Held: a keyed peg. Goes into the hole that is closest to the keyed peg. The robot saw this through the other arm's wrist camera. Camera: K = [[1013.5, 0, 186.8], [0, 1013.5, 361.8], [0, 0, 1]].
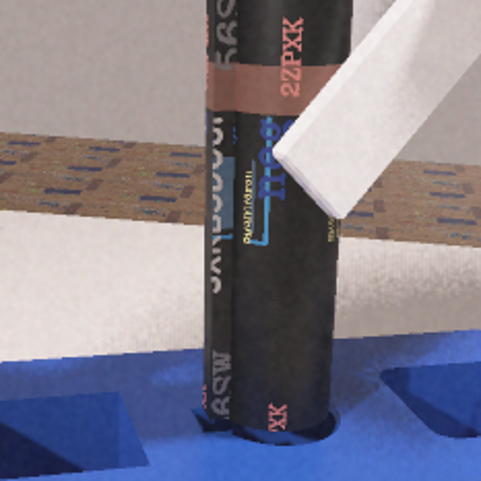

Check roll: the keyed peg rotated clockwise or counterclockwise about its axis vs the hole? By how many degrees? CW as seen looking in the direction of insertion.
clockwise, 1°

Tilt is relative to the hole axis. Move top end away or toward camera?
toward

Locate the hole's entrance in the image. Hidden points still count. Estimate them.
(275,413)

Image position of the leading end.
(275,408)

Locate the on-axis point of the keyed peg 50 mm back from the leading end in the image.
(283,180)

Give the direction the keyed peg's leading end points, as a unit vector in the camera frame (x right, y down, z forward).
[0.00, 0.93, 0.38]

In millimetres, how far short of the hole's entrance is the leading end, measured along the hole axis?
2.0 mm

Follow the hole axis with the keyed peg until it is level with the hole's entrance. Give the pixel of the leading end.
(274,416)

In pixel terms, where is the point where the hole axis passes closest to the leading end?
(276,405)

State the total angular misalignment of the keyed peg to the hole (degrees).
3°
